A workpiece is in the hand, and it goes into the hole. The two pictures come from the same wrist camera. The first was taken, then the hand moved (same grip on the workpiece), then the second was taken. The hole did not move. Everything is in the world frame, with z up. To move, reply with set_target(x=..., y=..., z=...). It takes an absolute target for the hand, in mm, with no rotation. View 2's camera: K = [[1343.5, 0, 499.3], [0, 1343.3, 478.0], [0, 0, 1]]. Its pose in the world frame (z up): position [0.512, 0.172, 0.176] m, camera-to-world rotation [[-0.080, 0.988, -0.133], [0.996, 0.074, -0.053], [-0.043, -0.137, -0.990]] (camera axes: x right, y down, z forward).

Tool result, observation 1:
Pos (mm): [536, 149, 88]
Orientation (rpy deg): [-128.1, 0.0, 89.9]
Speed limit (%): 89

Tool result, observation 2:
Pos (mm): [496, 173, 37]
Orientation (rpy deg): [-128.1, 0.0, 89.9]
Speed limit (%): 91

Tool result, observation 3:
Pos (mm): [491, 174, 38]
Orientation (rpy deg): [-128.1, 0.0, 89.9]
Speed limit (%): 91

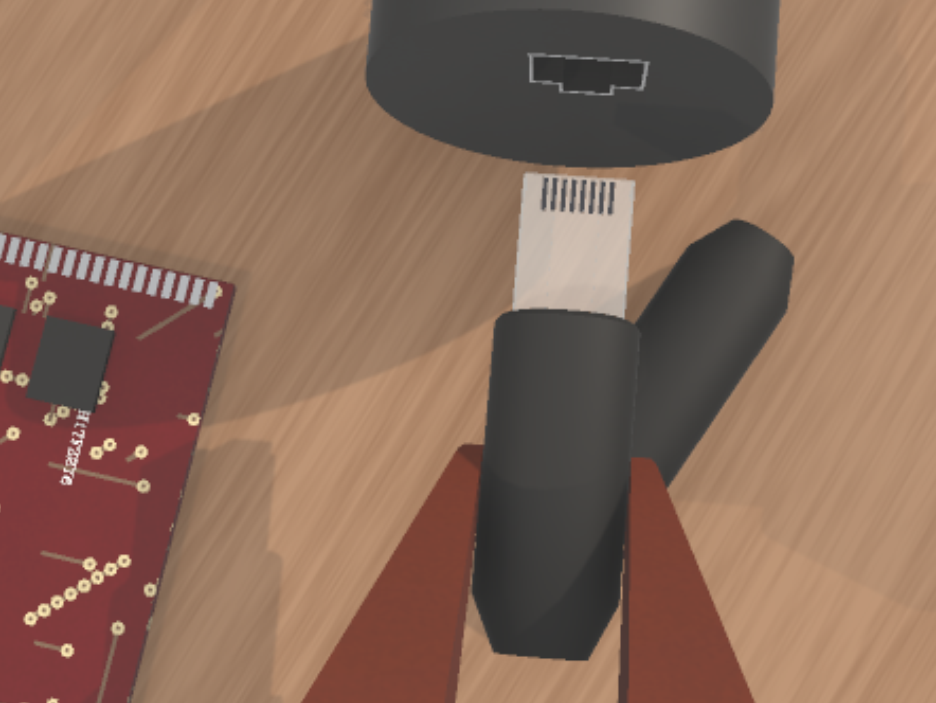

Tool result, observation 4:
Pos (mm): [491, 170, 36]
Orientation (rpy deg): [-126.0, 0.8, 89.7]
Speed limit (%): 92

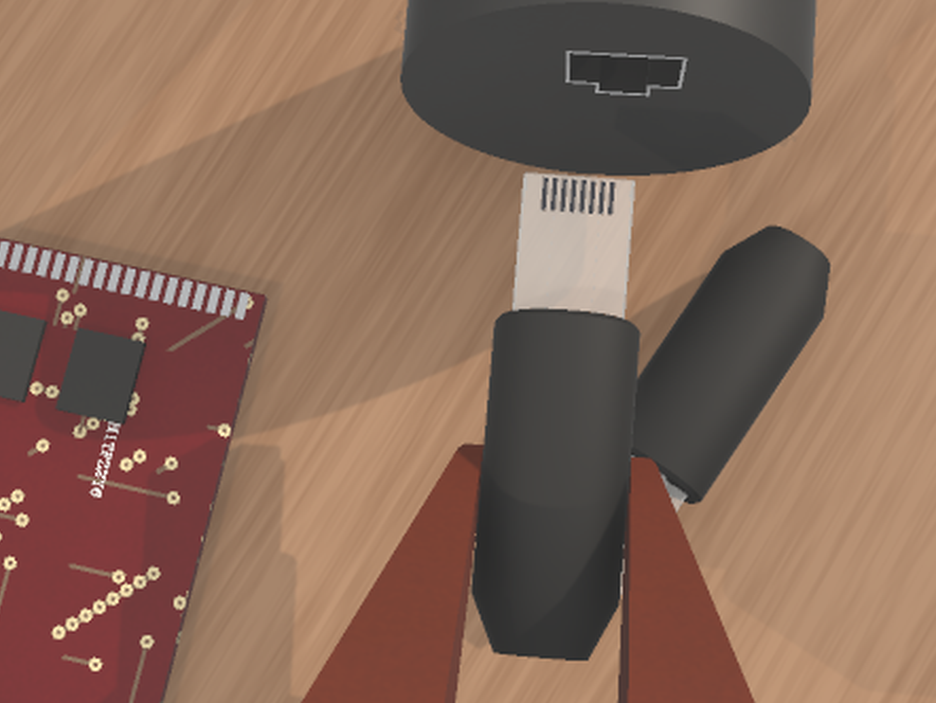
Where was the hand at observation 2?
[496, 173, 37]
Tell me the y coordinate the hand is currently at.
170
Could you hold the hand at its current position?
set_target(x=491, y=170, z=36)
